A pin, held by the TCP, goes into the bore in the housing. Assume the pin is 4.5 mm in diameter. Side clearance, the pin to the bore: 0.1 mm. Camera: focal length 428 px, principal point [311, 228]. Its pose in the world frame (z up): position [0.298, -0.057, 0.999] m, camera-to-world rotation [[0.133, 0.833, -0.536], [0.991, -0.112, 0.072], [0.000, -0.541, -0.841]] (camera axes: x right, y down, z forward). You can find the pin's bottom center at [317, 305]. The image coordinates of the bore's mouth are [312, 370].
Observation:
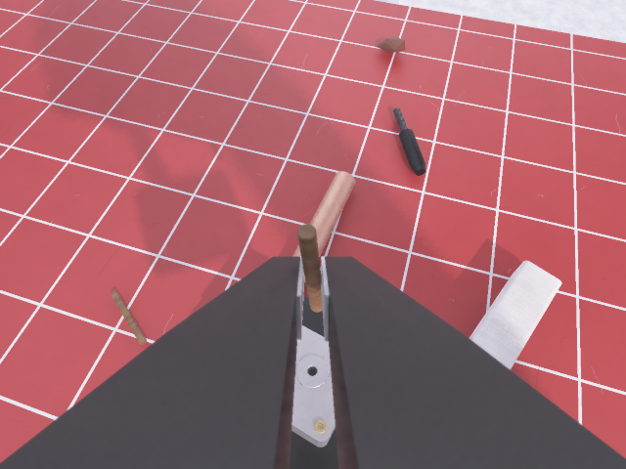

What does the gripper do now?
Tilt the pin's back end 4° right, pivoting on its bottom. Shift the pin 1.3 mm left and 2.3 mm toward the top of the picture. Then push it straight in.
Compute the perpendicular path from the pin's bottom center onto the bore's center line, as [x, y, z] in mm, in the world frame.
[-2.4, -1.0, 0.0]
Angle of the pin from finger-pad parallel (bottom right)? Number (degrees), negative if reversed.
4
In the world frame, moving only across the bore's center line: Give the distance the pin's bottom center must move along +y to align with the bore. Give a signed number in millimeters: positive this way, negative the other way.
-1.0
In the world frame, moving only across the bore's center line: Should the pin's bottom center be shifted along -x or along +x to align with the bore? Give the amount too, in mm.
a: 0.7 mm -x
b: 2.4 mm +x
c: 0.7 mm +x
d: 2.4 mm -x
d
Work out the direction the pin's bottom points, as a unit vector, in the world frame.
[0.02, 0.07, -1.00]
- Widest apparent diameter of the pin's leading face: 14 px
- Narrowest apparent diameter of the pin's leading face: 13 px
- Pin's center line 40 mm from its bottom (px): [307, 238]
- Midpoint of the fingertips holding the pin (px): [312, 273]
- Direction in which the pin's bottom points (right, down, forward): [0.07, 0.55, 0.84]
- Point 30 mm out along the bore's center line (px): [312, 352]
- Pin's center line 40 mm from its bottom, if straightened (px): [319, 239]
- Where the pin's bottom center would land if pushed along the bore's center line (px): [315, 375]
